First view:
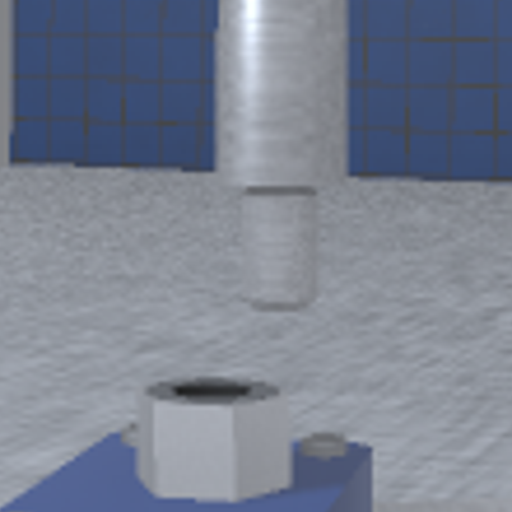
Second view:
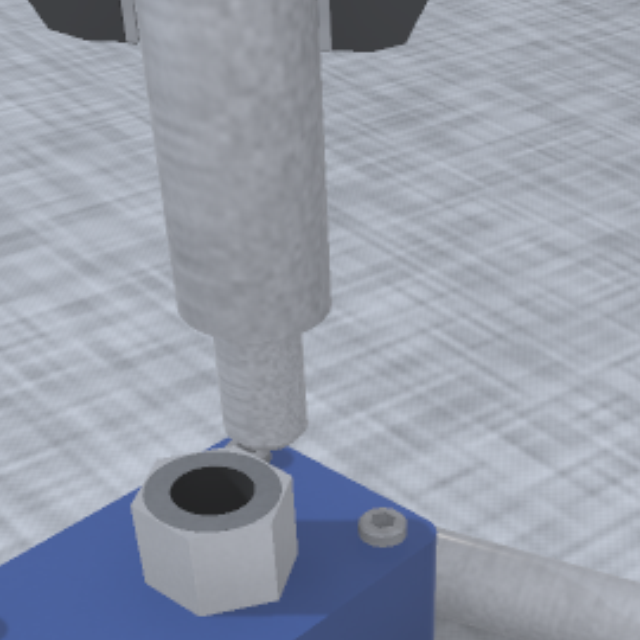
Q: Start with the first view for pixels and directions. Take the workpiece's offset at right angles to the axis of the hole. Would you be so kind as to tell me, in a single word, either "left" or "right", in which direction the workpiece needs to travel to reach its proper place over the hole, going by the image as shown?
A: left
